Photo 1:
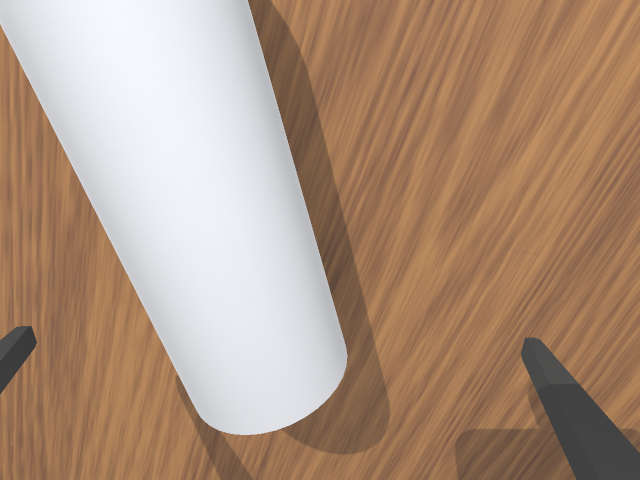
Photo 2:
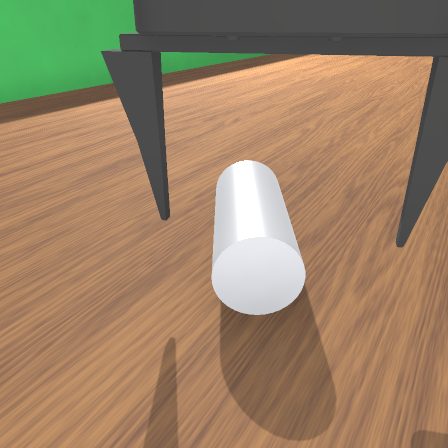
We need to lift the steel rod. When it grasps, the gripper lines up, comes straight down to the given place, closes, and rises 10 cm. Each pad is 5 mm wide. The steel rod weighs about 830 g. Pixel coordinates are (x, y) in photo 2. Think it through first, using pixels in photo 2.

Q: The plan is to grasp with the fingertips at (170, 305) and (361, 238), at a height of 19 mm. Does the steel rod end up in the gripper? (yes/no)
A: Way in: clear.
The fingers overlap it by 19 mm from their tips.
They meet a corner or a slope.
That's too steep for friction to hold.
Answer: no
